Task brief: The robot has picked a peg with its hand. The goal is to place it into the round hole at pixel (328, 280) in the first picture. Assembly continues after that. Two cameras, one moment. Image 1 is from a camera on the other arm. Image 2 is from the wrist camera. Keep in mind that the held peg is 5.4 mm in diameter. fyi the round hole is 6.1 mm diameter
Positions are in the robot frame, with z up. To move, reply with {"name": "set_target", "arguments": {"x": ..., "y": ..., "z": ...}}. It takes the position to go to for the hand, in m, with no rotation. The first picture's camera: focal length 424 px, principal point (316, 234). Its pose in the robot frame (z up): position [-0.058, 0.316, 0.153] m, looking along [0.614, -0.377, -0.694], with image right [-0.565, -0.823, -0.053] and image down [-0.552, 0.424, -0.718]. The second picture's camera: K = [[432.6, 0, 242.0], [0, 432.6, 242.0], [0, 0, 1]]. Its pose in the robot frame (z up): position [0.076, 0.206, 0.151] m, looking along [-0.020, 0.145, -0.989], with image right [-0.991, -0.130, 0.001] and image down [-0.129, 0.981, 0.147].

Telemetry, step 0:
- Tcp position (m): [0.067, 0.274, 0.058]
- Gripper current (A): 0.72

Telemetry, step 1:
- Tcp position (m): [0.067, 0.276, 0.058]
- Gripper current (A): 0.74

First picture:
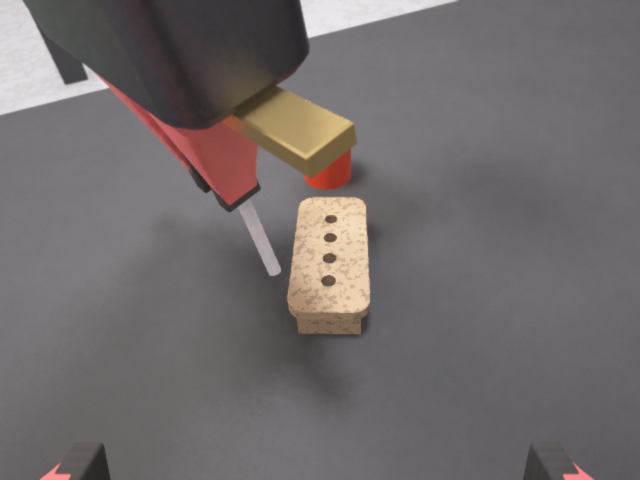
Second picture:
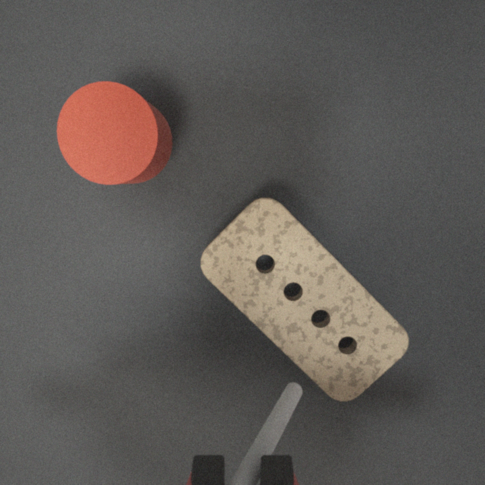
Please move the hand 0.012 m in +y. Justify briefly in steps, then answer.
Now at [0.067, 0.276, 0.058]
Move by [0.000, 0.012, 0.000]
x: 0.067 + 0.000 = 0.067
y: 0.276 + 0.012 = 0.288
z: 0.058 + 0.000 = 0.058
=> {"name": "set_target", "arguments": {"x": 0.067, "y": 0.288, "z": 0.058}}
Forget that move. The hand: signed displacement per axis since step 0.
[0.000, 0.002, 0.000]
